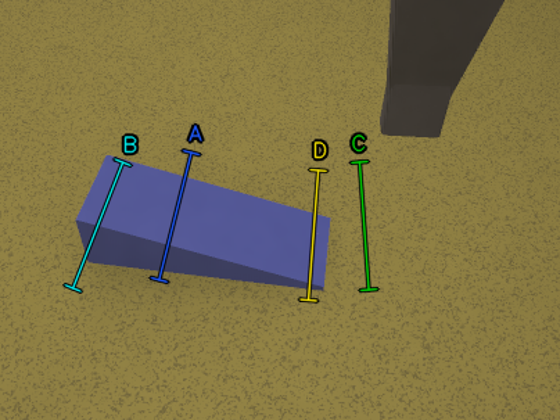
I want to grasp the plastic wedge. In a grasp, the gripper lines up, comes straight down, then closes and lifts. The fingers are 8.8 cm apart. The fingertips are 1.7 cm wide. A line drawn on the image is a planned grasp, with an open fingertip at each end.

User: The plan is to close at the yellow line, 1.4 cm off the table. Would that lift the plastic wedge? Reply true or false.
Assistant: false
